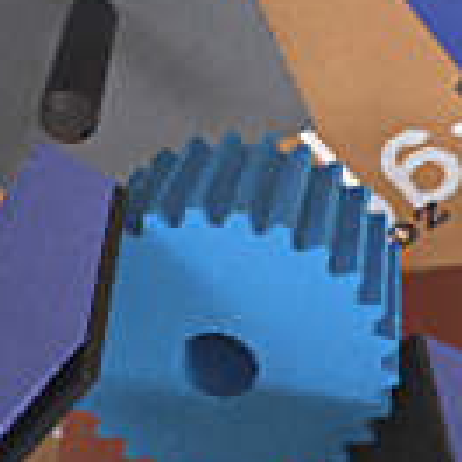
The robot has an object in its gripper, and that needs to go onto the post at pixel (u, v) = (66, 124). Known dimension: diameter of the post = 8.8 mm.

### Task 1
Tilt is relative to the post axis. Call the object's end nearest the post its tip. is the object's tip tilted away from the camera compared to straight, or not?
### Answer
yes
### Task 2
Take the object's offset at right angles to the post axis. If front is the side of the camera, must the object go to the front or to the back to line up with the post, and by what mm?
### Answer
To the front, 14.7 mm.
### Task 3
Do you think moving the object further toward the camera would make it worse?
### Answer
No
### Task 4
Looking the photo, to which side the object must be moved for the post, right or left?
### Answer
Left
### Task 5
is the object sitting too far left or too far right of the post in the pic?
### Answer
too far right
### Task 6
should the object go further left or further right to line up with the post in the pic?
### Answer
further left
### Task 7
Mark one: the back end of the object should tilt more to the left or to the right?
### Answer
right
